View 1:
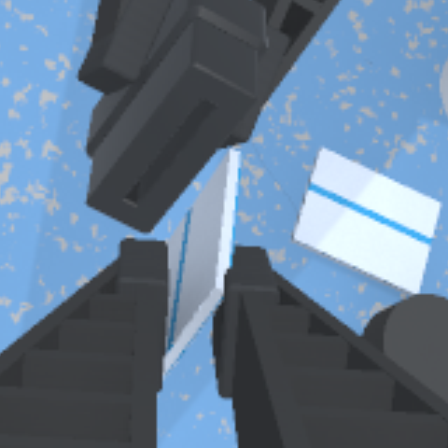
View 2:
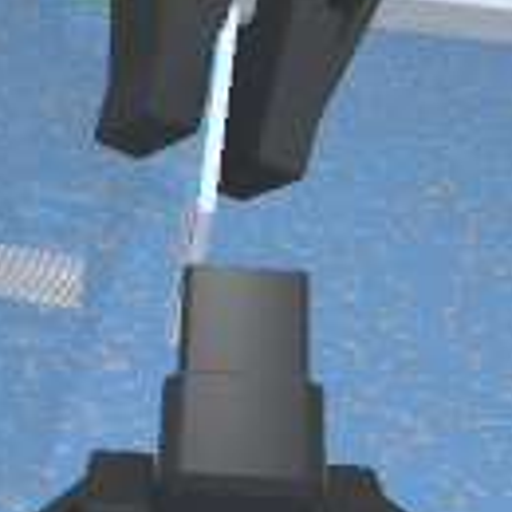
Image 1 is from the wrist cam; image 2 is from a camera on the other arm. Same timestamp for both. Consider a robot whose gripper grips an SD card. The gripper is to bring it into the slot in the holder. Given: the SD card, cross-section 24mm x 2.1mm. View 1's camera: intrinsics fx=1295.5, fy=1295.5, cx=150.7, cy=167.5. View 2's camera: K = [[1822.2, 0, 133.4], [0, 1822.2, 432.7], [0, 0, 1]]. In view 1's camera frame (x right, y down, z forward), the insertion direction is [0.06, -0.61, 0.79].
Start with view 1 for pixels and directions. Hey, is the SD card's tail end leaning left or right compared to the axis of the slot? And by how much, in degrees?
left, 3°
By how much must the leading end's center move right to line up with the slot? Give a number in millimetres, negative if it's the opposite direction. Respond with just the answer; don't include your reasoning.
-6
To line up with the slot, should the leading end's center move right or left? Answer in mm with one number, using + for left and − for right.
+6
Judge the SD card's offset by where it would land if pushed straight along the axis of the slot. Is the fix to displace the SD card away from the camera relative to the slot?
No
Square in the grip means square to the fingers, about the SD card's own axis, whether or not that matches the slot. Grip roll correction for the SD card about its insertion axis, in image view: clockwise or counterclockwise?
counterclockwise
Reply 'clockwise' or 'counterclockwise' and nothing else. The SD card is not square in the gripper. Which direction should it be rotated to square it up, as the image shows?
counterclockwise
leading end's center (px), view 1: [200, 203]
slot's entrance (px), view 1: [168, 154]
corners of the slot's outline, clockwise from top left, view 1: [202, 99], [215, 106], [137, 205], [124, 199]
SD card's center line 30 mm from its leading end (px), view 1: [182, 335]
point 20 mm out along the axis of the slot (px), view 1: [162, 234]
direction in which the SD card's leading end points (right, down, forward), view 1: [0.11, -0.58, 0.80]
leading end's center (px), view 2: [188, 282]
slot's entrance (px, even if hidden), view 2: [234, 369]
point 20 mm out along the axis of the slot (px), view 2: [239, 229]
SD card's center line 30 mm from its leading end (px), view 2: [212, 90]
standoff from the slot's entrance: 10 mm
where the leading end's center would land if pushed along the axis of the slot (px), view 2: [184, 357]
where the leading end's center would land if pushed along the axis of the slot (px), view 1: [202, 163]
